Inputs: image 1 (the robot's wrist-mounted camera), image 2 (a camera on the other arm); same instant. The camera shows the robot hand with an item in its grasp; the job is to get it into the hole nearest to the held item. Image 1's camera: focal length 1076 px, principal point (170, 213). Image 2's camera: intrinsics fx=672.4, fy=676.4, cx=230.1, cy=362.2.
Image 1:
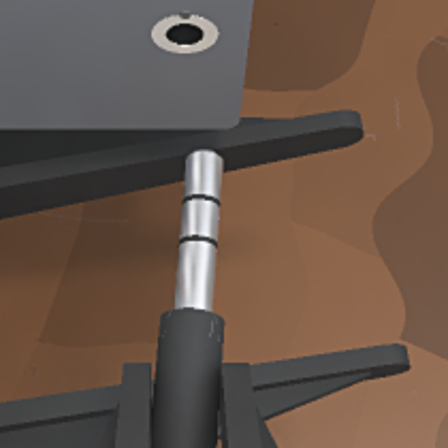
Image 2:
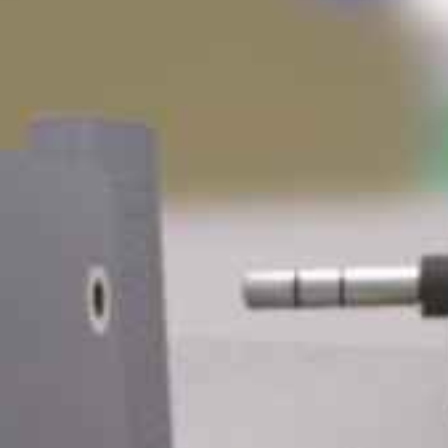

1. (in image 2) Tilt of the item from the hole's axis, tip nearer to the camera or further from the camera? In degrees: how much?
further, 5°

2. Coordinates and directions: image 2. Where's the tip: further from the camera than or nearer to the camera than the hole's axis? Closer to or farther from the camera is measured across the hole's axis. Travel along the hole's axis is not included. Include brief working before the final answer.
Image 2: tip at (243, 292), hole at (98, 298)
Image 1: tip at (205, 155), hole at (184, 34)
Let g be the gap along the axis, d the offset away from image 2's camera, and s the offset downward in image 2
s ≈ -0.6 mm
In image 2 it looks 24.8 mm out along the axis: 0.95 g + 0.3 d = 24.8
In image 1 it looks 3.3 mm across the axis (right is positive): 0.99 d - 0.13 s = 3.3
Solving: g = 25.1 mm, d = 3.3 mm
Answer: further
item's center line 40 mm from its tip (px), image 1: (187, 380)
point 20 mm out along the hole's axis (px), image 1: (185, 130)
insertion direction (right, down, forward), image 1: [0.00, -0.91, 0.42]
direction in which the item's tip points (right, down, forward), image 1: [0.08, -0.90, 0.43]
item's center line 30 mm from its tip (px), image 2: (421, 287)
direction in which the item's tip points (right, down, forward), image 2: [-0.98, 0.01, 0.19]
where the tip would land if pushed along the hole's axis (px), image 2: (104, 295)
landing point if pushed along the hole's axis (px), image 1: (203, 33)
